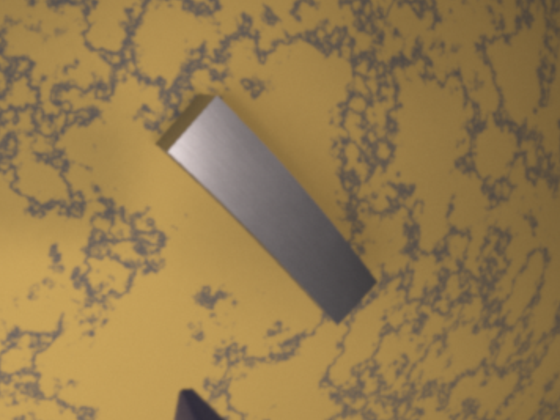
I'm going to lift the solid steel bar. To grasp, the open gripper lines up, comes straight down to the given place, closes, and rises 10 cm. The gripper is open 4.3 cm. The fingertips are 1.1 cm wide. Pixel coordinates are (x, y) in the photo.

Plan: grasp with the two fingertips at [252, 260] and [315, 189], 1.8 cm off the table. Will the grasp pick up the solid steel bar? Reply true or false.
true
